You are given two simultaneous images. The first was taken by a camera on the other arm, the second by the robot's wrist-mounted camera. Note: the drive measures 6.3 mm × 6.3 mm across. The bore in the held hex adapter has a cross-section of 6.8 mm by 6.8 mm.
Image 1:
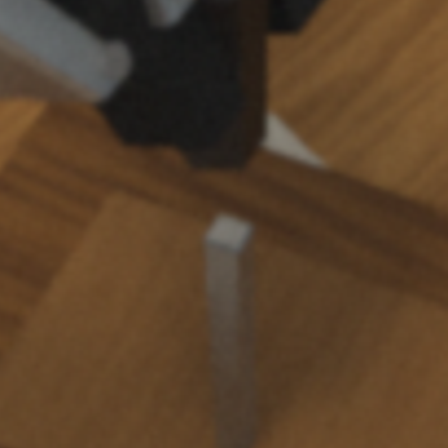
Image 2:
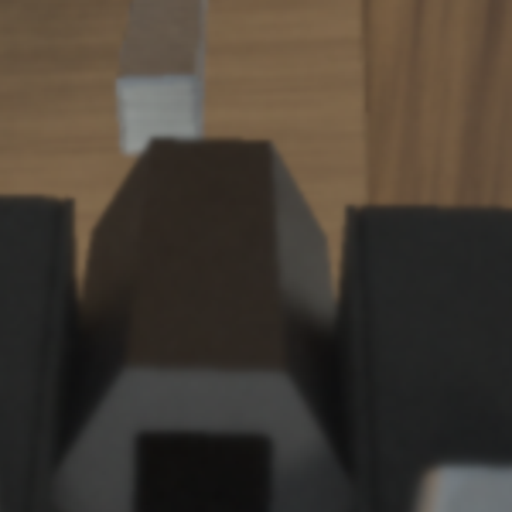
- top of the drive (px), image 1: (228, 231)
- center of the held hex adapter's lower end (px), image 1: (218, 138)
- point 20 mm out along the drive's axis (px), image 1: (225, 146)
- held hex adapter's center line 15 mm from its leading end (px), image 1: (214, 63)
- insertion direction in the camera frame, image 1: [0.00, 0.55, 0.84]
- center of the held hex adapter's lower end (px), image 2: (209, 232)
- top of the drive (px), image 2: (159, 117)
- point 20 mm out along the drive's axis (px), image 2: (149, 213)
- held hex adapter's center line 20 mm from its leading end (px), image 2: (205, 372)
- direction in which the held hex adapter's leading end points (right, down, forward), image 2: [0.03, -0.33, 0.94]
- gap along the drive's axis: 26.0 mm
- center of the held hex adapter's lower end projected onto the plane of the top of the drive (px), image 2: (212, 104)
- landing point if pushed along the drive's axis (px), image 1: (222, 251)
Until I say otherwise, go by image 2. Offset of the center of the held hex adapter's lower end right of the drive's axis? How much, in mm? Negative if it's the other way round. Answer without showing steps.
4.0
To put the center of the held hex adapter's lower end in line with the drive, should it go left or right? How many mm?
4.0 mm left
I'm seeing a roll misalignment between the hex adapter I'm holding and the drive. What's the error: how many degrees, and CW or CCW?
4° CW
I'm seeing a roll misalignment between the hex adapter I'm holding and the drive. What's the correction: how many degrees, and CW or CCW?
4° CCW
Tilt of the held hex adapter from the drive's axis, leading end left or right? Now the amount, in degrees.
0°
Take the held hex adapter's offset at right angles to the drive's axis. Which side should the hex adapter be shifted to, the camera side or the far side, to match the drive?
The far side, 1.3 mm.
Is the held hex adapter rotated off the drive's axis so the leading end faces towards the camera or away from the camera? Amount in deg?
0°
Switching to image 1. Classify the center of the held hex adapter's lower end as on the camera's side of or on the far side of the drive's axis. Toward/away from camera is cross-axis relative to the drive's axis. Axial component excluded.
camera's side
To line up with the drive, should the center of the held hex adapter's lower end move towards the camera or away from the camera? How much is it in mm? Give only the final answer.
4.1 mm away
